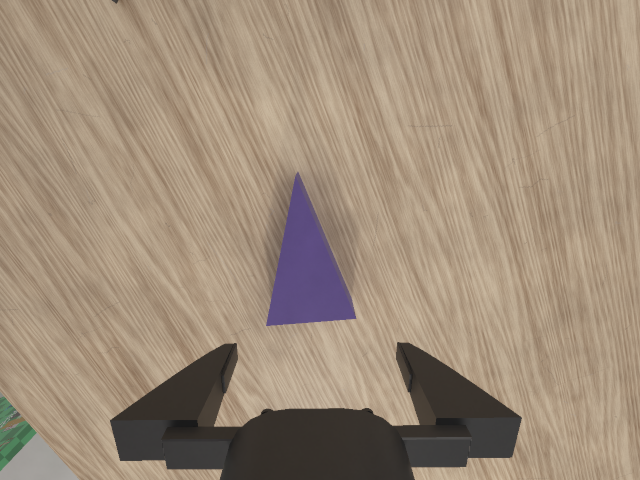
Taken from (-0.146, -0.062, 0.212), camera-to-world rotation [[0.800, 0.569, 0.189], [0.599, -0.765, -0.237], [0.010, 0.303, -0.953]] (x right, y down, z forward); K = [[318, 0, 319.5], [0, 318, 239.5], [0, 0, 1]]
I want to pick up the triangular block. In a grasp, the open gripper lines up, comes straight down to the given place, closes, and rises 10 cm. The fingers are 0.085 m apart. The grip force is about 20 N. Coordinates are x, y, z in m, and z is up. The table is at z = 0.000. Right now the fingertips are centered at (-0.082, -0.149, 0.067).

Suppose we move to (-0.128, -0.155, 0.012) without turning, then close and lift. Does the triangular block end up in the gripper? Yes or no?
No
